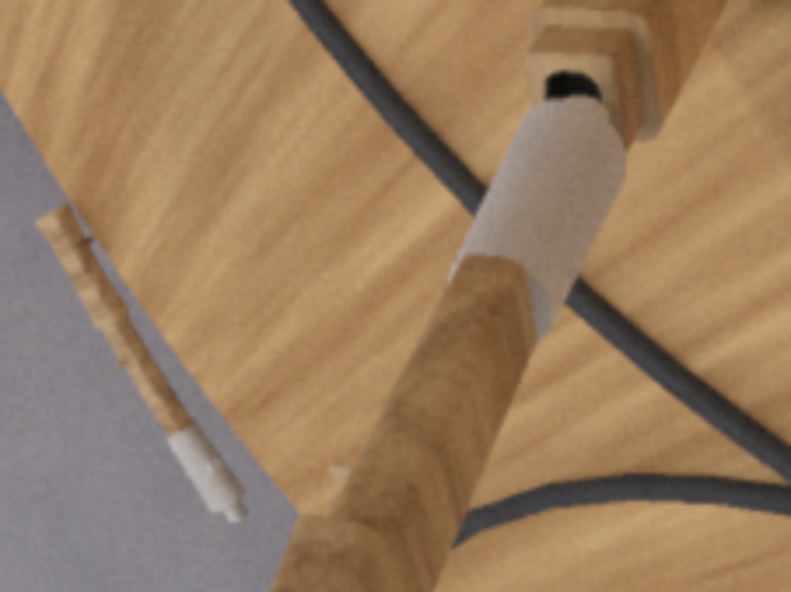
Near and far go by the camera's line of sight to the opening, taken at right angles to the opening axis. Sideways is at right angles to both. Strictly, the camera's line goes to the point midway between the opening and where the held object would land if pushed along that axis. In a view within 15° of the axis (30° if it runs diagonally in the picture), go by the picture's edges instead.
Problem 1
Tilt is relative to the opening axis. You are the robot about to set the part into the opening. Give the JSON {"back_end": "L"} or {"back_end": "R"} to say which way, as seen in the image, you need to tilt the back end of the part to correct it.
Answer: {"back_end": "L"}
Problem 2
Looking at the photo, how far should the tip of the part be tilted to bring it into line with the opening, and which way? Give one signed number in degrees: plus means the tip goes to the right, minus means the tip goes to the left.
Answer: 3°
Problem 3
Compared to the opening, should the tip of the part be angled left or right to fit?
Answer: Right.
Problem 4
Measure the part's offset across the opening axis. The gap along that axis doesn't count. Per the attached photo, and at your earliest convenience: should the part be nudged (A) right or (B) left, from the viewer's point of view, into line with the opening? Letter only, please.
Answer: B
